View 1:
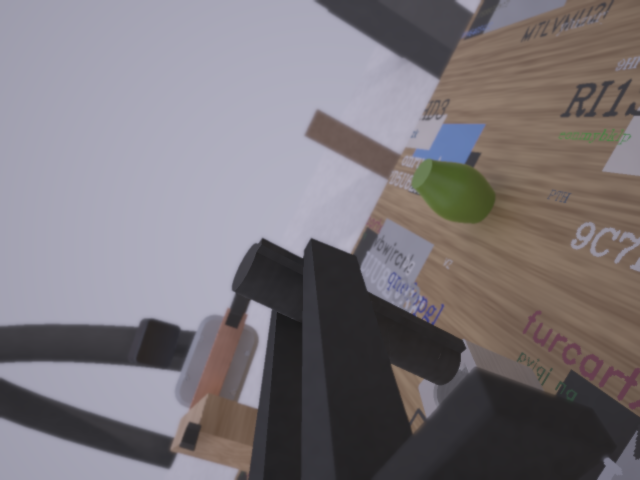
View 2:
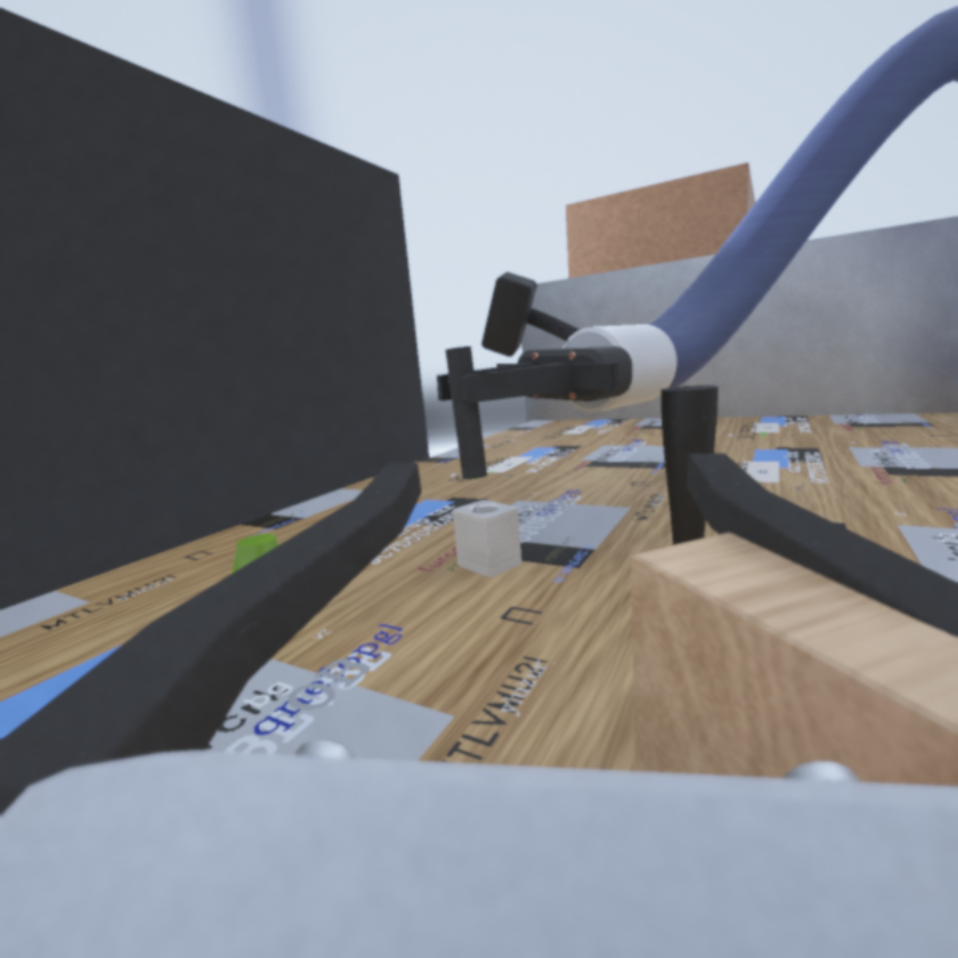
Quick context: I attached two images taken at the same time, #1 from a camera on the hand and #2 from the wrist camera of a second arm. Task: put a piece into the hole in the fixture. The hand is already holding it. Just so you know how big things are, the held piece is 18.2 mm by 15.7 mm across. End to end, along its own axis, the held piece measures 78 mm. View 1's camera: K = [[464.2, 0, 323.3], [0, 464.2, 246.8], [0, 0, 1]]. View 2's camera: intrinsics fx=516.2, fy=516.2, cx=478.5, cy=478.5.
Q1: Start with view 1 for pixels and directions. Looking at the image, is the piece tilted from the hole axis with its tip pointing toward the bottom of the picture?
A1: yes
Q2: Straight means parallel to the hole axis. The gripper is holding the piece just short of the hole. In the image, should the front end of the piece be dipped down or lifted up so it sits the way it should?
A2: up
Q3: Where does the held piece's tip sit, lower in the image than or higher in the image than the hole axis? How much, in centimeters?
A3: 0.76 cm higher
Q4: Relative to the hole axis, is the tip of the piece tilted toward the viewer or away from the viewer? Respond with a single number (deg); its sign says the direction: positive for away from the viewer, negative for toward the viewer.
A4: 2
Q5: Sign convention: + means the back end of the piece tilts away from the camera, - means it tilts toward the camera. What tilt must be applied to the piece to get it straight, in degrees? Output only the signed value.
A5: +2
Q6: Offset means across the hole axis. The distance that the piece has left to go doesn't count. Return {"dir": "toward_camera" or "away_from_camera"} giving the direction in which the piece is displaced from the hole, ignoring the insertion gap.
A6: {"dir": "toward_camera"}
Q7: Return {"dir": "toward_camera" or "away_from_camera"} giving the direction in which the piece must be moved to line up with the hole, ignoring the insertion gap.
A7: {"dir": "away_from_camera"}
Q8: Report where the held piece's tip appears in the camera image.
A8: [444, 363]
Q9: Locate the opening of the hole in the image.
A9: [448, 387]
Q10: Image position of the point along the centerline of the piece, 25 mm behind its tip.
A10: [387, 335]
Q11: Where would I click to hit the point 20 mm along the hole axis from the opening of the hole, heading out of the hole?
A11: [406, 371]
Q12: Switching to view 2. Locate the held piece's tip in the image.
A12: [475, 476]
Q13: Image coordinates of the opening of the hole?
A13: [484, 508]
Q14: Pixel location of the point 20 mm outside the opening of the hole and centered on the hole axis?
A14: [481, 475]
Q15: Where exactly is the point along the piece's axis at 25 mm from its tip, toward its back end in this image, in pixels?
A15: [469, 436]
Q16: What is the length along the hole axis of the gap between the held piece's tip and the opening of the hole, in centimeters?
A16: 1.61
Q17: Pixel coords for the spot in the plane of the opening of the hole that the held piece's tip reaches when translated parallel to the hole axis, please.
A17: [477, 501]
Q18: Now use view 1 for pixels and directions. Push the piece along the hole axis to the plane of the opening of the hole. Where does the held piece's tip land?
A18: [480, 377]
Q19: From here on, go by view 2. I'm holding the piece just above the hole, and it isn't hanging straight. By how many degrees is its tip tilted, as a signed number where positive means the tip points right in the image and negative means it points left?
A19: 2°
